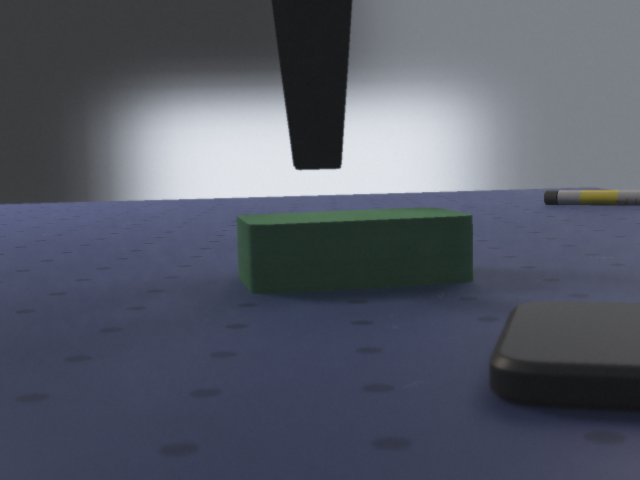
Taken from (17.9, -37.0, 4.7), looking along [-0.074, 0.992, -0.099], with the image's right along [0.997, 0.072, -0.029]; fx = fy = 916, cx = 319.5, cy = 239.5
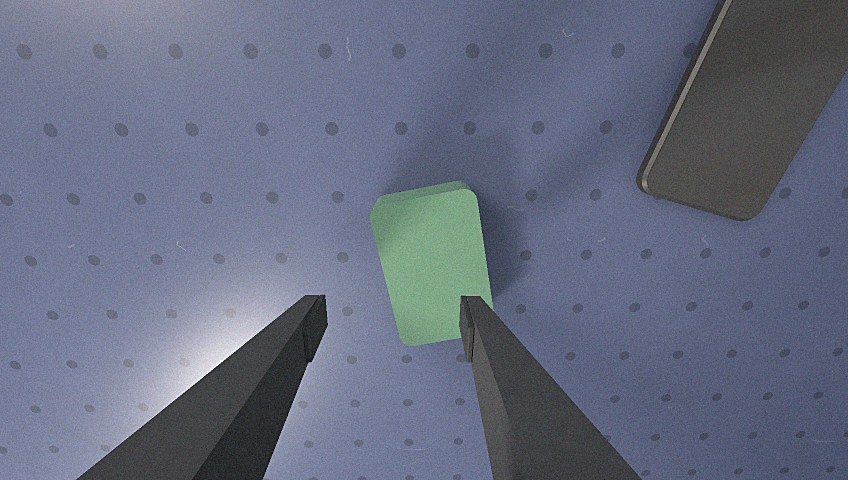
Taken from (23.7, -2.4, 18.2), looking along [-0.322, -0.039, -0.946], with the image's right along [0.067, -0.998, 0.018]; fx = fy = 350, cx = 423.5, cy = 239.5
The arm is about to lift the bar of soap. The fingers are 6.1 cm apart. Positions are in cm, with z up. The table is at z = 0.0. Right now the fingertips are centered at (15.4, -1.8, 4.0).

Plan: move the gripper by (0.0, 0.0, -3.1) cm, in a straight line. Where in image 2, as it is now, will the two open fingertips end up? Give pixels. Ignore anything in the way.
(341, 280) and (453, 281)

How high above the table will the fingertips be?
0.9 cm

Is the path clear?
No.
